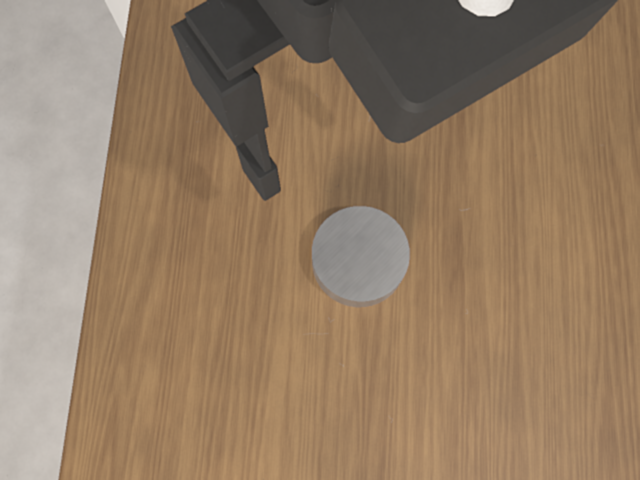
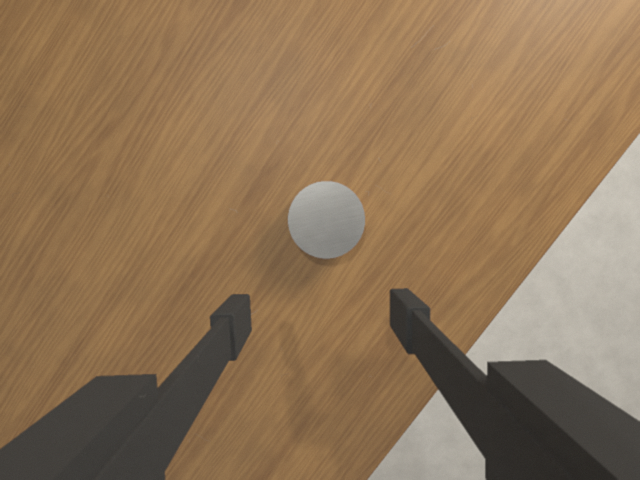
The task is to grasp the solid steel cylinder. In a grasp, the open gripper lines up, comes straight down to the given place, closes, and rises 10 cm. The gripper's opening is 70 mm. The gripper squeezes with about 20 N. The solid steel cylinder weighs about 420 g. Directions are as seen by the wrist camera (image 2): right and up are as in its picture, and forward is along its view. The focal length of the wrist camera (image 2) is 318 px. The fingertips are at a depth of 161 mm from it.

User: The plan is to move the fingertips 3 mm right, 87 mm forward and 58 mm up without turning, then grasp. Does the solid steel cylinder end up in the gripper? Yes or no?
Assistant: Yes

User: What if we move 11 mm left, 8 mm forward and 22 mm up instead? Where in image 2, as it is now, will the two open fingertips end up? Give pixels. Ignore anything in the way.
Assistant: (233, 268) and (365, 263)

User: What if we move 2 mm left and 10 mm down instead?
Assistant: (246, 333) and (384, 328)

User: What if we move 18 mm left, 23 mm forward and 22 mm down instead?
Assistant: (229, 341) and (350, 336)

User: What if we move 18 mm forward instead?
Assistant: (258, 305) and (382, 301)

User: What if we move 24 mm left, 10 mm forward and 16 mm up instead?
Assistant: (211, 278) and (341, 274)

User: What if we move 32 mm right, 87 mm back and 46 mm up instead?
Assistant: (307, 200) and (606, 190)

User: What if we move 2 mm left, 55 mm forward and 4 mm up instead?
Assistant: (265, 287) and (368, 284)
